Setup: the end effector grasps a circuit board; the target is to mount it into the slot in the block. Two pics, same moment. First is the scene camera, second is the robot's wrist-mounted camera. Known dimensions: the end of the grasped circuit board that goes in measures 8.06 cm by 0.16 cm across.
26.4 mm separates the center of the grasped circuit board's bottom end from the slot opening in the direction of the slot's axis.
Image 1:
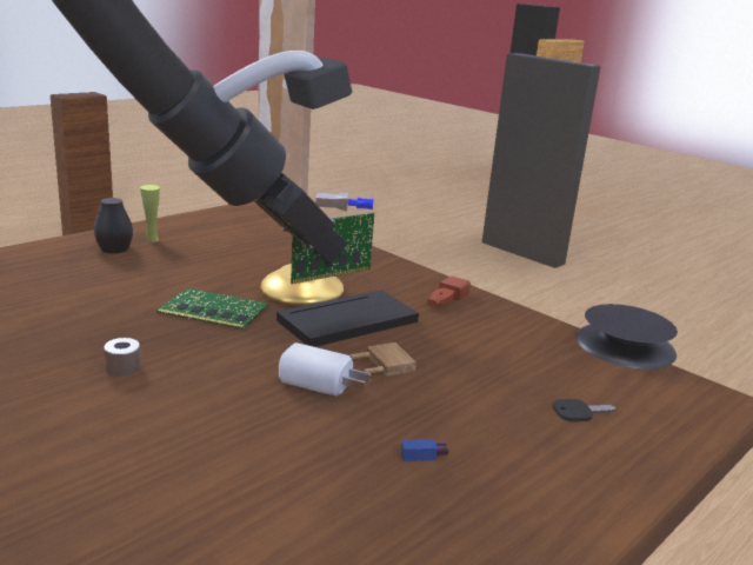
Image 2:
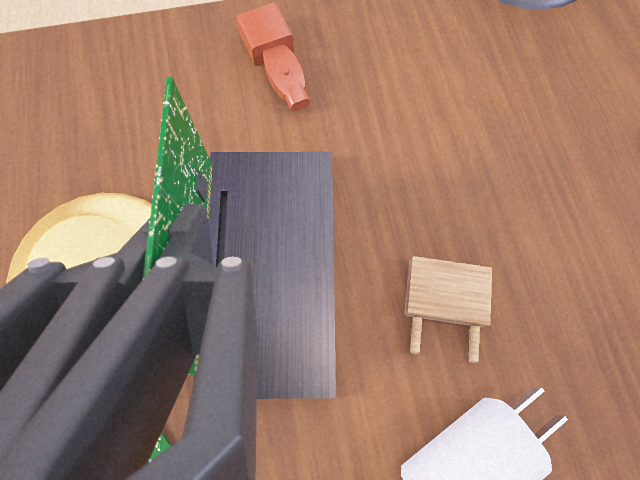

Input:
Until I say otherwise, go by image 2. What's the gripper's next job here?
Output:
It's lined up and straight, so guide it straight in.
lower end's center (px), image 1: (331, 276)
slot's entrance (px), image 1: (330, 304)
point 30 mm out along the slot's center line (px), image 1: (331, 272)
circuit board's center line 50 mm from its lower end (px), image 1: (334, 222)
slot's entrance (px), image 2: (218, 277)
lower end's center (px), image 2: (203, 262)
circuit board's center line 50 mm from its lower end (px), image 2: (159, 212)
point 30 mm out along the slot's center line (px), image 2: (201, 259)
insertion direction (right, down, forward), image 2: [-0.01, 0.30, 0.95]
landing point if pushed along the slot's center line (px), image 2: (218, 278)
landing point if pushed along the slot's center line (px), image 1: (330, 304)
